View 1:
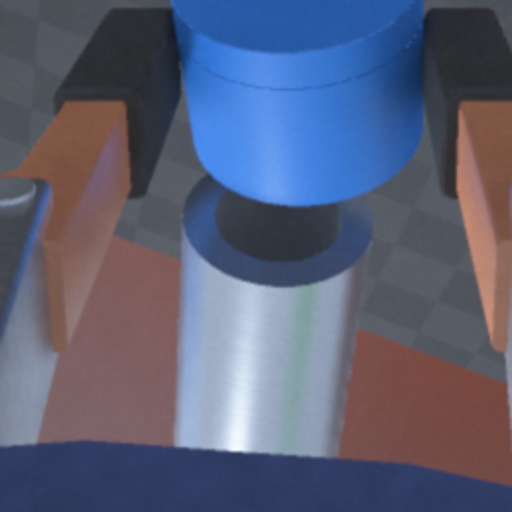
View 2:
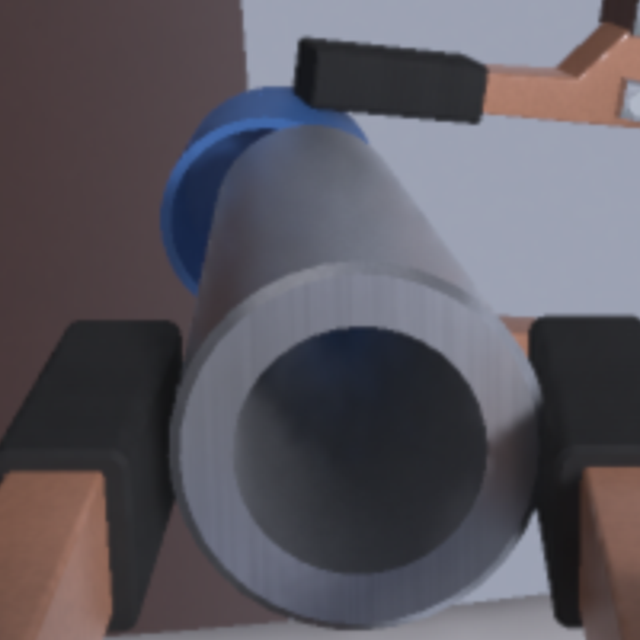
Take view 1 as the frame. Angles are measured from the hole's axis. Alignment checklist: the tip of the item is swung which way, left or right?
right

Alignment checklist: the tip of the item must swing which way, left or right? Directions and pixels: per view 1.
left

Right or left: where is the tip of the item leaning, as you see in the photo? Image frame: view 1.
right

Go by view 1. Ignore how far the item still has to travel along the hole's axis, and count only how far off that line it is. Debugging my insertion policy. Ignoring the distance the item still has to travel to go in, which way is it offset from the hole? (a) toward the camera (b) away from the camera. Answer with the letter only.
a

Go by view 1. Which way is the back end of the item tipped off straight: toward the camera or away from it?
The back end is tipped toward the camera.

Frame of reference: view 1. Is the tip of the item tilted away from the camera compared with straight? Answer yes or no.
yes

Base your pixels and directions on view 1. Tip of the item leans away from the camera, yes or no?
Yes

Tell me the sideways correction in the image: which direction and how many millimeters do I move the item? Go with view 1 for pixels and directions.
Right, 6 mm

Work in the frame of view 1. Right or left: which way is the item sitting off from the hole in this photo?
left

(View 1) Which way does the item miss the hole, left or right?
left
